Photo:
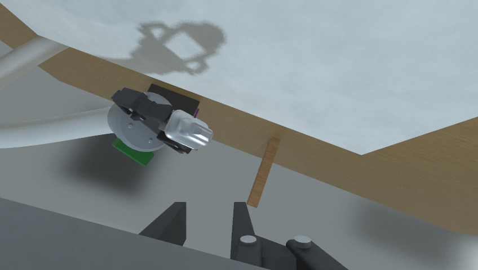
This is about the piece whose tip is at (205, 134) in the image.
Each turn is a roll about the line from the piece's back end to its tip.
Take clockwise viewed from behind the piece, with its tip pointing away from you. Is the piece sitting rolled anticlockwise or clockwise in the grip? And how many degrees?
15° clockwise

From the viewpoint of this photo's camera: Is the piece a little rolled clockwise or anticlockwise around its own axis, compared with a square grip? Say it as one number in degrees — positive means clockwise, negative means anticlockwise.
-15
